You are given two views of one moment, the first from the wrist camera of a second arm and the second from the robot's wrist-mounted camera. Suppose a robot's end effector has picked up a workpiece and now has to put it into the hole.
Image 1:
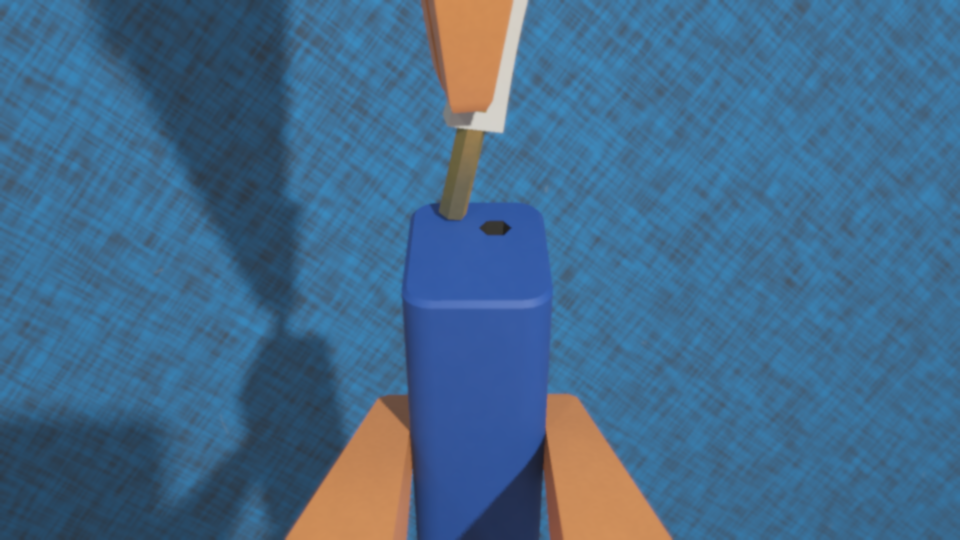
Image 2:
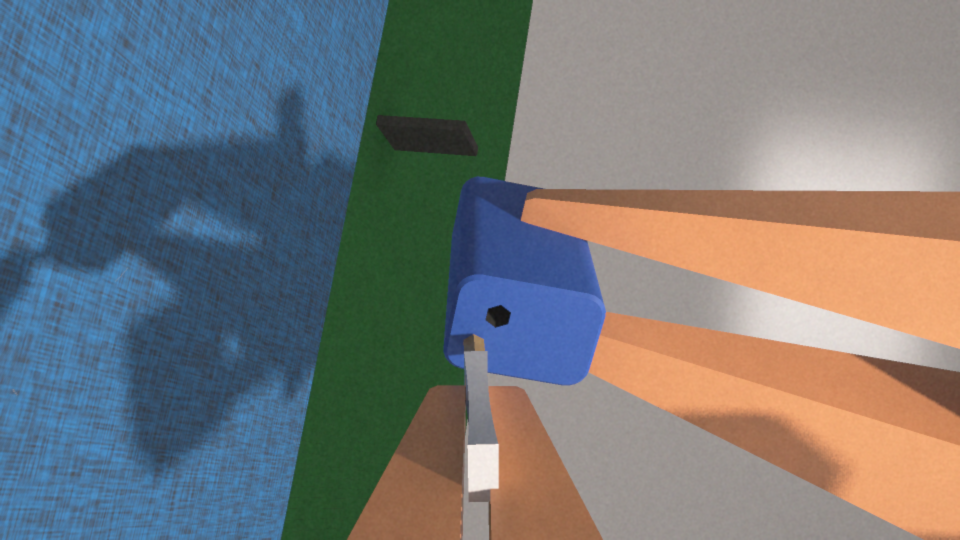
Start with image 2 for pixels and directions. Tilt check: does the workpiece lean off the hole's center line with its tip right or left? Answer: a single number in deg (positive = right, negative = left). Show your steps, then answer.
Tip at (473, 344)
30 mm back along its center line: (479, 422)
If it were straight, that would be at (471, 465)
The difference has a component of 8.4 px right
At about 7.76 px/mm, that's 8.4 / 7.76 = 1.1 mm
Its tail end leans asin(1.1 / 30) = 2° that way, so its tip points left
So: -2
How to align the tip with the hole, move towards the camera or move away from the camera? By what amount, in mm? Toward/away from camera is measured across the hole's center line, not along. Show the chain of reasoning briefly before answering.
Image 2: tip at (473, 344), hole at (498, 316)
Image 1: tip at (452, 213), hole at (495, 227)
Let g be the gap along the axis, d the offset away from image 2's camera, and s the offset to the right in image 2
s ≈ -4.0 mm
In image 2 it looks 4.4 mm out along the axis: 0.49 g + 0.87 d + 0.03 s = 4.4
In image 1 it looks 1.8 mm out along the axis: 0.86 g - 0.12 d - 0.49 s = 1.8
Solving: g = 0.5 mm, d = 4.9 mm
So: towards, 4.9 mm
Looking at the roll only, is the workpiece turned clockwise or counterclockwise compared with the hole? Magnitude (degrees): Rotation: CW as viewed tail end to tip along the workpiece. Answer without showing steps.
counterclockwise, 12°
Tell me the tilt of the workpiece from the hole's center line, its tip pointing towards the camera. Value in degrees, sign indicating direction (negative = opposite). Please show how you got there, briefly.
Tip at (473, 344)
30 mm back along its center line: (479, 422)
If it were straight, that would be at (471, 465)
The difference has a component of 39.2 px towards the camera
At about 6.25 px/mm, that's 39.2 / 6.25 = 6.3 mm
Its tail end leans asin(6.3 / 30) = 12° that way, so its tip points away from the camera
So: -12
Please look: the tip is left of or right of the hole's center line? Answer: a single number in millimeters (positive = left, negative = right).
4.0
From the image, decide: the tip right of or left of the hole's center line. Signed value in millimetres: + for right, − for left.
-4.0
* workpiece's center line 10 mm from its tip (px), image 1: (467, 145)
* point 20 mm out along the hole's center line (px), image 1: (496, 79)
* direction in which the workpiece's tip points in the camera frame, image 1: [-0.21, 0.82, 0.53]
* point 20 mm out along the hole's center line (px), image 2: (500, 387)
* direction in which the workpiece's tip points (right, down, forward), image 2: [-0.03, -0.25, 0.97]
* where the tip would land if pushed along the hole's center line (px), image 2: (473, 342)
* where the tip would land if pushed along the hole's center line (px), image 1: (452, 217)
